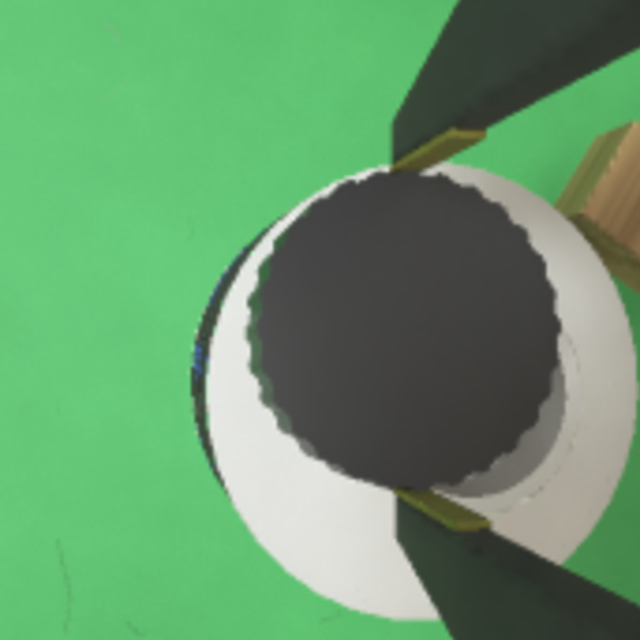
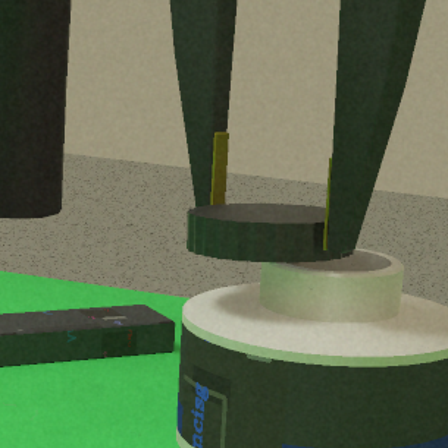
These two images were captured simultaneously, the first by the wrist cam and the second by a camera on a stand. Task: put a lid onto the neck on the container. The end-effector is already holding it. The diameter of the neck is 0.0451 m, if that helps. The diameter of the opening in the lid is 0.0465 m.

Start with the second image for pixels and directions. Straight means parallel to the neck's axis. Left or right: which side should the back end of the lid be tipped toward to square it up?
Right
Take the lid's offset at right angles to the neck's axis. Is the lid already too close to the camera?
Yes
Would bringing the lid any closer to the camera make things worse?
Yes
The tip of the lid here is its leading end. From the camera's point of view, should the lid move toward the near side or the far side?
Toward the far side.
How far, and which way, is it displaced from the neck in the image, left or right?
20 mm left
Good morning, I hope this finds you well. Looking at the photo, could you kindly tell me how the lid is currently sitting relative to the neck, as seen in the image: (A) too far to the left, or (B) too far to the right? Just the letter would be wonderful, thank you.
A
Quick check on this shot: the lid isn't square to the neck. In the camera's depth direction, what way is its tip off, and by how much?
Toward the camera, 3.3°
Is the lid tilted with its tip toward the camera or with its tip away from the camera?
It's tilted 3.3° with its tip toward the camera.
